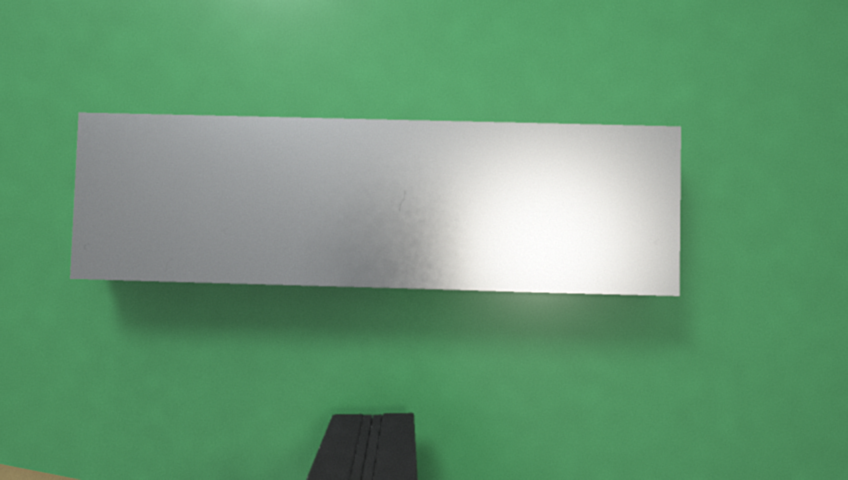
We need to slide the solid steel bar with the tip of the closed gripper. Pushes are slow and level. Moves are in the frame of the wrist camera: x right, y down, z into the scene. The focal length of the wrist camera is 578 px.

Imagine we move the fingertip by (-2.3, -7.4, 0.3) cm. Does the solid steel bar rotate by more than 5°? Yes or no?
Yes

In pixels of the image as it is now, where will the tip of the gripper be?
(291, 170)

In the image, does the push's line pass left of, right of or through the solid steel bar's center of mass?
Left of it
